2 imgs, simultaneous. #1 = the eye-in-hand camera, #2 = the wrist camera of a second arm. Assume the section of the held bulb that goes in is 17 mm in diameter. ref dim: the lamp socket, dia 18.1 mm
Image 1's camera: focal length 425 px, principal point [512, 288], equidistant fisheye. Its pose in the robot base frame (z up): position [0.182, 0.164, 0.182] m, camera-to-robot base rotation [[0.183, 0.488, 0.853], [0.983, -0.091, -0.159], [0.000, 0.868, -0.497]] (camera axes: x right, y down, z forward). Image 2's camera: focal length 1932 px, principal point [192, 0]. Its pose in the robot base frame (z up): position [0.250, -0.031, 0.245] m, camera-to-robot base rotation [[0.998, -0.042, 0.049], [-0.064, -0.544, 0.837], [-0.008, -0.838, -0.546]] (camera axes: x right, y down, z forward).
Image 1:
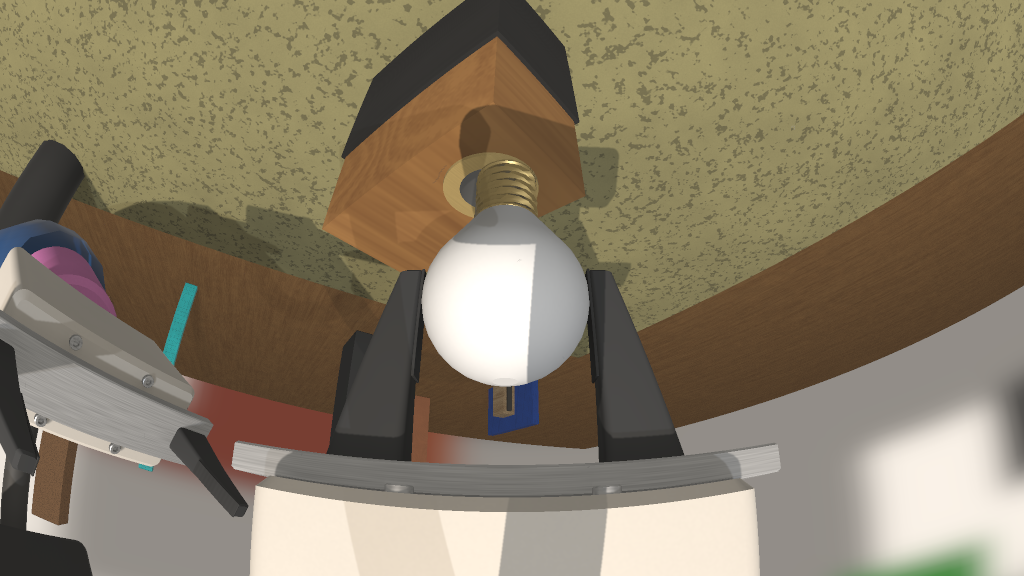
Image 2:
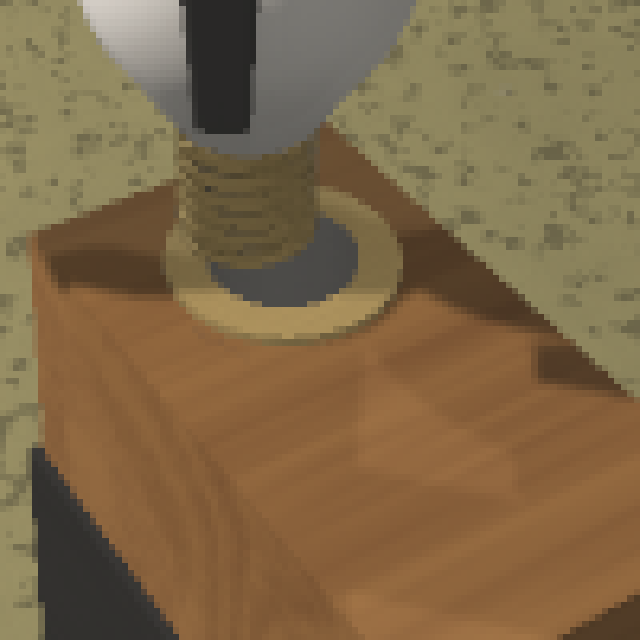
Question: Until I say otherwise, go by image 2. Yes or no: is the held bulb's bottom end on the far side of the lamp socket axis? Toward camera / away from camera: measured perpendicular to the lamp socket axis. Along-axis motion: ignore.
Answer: yes

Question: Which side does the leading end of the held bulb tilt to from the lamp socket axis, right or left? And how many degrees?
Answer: 0°

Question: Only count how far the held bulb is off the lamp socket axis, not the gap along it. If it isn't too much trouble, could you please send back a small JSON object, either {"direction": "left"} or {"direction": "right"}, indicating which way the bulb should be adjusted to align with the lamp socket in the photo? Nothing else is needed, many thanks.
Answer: {"direction": "right"}

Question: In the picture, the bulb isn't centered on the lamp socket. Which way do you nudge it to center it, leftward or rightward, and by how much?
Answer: Rightward, 4.3 mm
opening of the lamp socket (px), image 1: [490, 190]
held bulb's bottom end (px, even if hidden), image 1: [506, 179]
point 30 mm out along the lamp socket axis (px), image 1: [487, 278]
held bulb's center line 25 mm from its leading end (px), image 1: [505, 251]
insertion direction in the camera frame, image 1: [0.00, -0.87, 0.50]
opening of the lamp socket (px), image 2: [282, 255]
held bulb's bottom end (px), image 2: [246, 226]
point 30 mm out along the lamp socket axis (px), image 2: [287, 43]
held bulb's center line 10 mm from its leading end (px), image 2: [246, 159]
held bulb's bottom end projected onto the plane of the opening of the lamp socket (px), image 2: [246, 227]
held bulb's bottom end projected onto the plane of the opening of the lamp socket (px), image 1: [506, 179]

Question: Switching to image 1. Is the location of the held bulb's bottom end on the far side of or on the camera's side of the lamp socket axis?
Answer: camera's side

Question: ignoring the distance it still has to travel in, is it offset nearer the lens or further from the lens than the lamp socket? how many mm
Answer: nearer the lens, 4.9 mm
